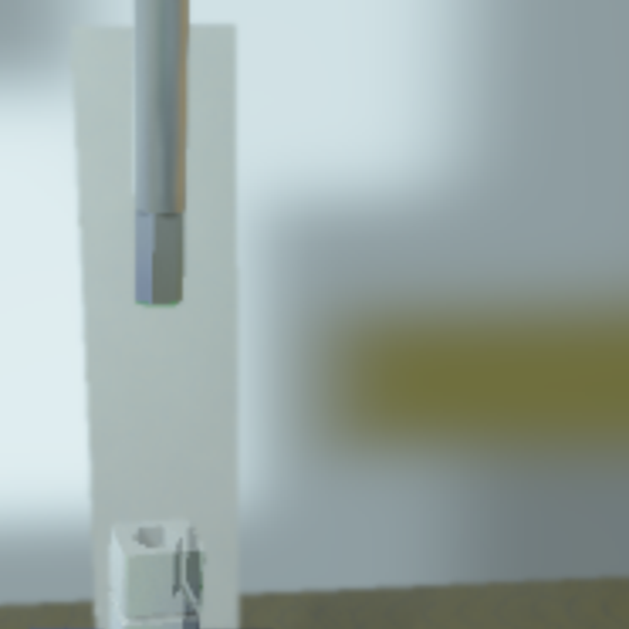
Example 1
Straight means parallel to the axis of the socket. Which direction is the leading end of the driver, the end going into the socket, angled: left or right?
right
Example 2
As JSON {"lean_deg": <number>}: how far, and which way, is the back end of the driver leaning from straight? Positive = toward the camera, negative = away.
{"lean_deg": -6}
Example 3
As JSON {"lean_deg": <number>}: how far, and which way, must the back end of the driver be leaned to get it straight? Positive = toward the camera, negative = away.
{"lean_deg": 6}
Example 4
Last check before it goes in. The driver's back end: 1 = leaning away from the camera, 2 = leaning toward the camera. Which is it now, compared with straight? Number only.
1
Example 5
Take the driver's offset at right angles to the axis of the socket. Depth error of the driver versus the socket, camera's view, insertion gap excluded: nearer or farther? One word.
farther
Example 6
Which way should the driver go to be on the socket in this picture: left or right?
right
